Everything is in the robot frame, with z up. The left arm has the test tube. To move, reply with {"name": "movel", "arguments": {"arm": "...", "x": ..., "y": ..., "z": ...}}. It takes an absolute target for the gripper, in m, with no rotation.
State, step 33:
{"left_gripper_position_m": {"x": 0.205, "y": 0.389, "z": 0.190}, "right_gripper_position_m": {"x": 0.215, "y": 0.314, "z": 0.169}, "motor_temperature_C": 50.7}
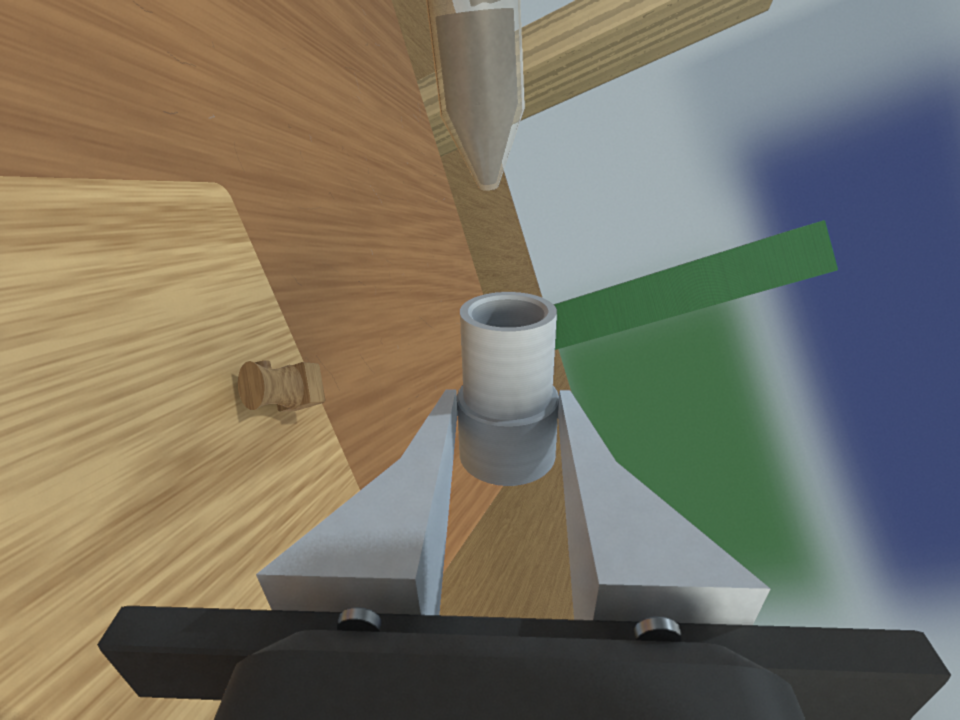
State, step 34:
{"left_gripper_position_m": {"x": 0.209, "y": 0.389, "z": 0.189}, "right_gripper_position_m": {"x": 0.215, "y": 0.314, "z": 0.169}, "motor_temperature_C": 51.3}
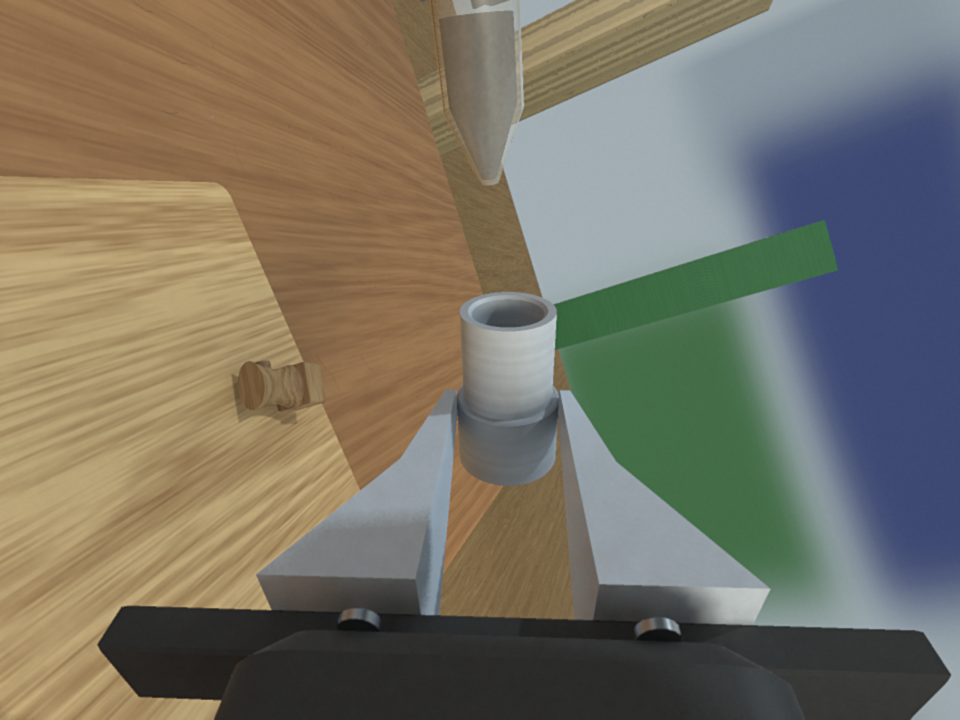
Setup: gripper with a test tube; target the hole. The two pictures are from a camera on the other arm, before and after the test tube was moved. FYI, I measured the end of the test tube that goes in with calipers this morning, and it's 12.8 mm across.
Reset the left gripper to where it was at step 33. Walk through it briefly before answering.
Now at {"x": 0.209, "y": 0.389, "z": 0.189}
Move by {"x": -0.004, "y": 0.000, "z": 0.001}
x: 0.209 - 0.004 = 0.205
y: 0.389 + 0.000 = 0.389
z: 0.189 + 0.001 = 0.190
Final answer: {"name": "movel", "arguments": {"arm": "left", "x": 0.205, "y": 0.389, "z": 0.190}}
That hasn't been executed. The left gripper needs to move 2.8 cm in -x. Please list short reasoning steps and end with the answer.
Now at {"x": 0.209, "y": 0.389, "z": 0.189}
Move by {"x": -0.028, "y": 0.000, "z": 0.000}
x: 0.209 - 0.028 = 0.181
y: 0.389 + 0.000 = 0.389
z: 0.189 + 0.000 = 0.189
Final answer: {"name": "movel", "arguments": {"arm": "left", "x": 0.181, "y": 0.389, "z": 0.189}}
